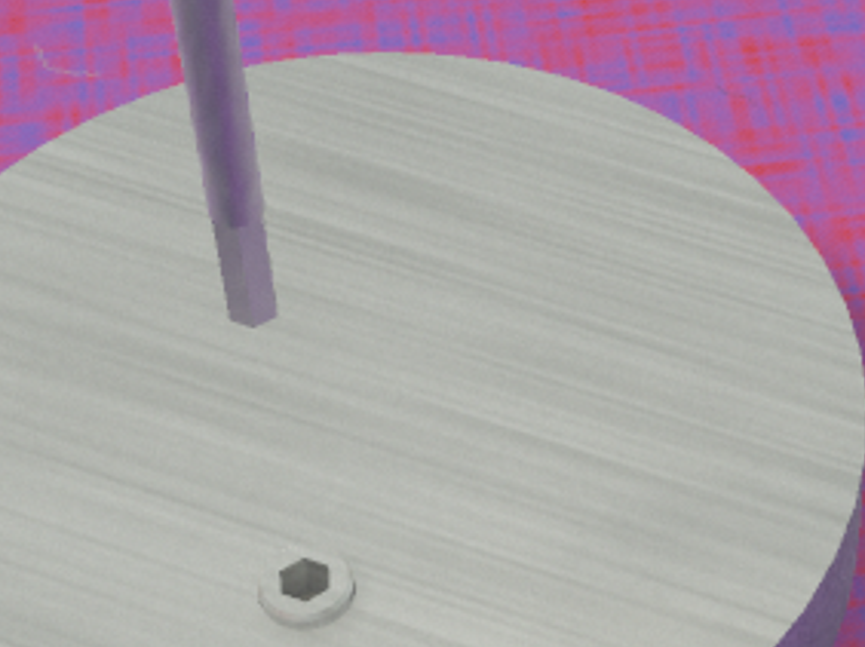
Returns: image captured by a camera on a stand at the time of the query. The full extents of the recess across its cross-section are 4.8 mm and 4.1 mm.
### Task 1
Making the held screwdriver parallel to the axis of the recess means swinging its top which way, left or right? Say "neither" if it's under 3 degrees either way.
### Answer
neither
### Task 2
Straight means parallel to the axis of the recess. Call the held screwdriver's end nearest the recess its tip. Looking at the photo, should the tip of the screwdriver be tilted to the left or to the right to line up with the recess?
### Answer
To the right.
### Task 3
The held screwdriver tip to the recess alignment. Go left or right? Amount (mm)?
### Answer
Left, 0.6 mm
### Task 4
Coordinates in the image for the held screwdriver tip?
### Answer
(253, 311)
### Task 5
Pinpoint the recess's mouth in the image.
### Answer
(304, 579)
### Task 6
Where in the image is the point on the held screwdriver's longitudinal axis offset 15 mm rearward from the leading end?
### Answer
(227, 152)
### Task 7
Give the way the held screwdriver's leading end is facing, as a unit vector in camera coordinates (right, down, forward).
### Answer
[-0.04, 0.58, 0.82]
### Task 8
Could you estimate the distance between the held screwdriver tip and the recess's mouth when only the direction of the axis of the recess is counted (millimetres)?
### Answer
32.5 mm
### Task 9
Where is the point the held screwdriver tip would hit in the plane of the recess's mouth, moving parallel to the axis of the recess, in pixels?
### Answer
(312, 581)
